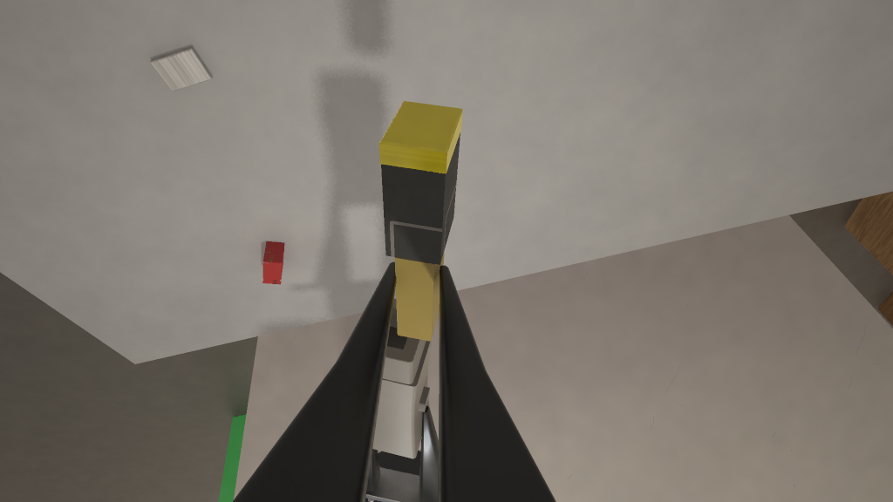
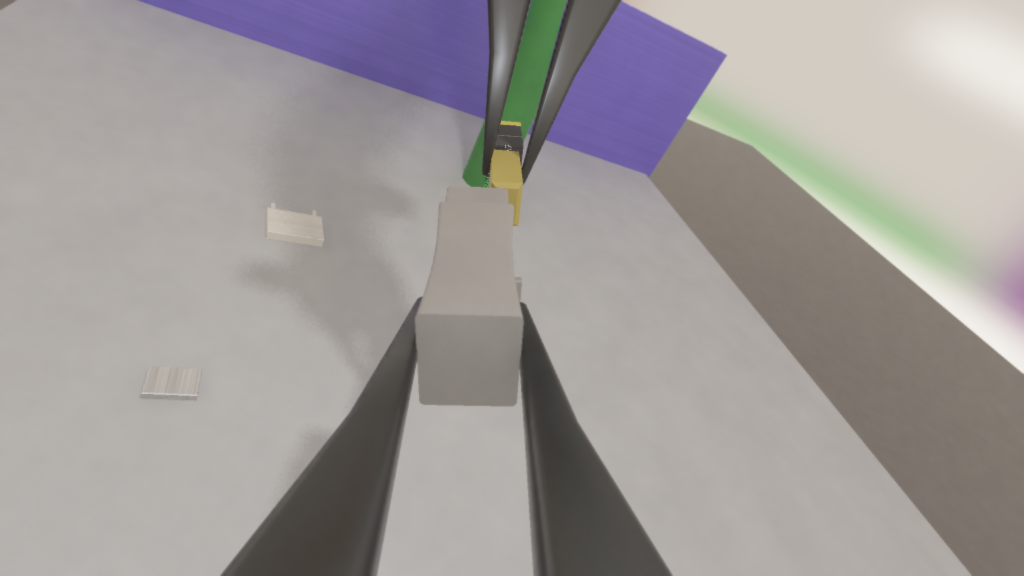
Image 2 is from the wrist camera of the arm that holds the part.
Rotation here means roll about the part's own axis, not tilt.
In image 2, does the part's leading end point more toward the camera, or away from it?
Away
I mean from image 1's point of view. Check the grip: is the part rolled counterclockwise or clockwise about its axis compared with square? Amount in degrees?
2 degrees clockwise
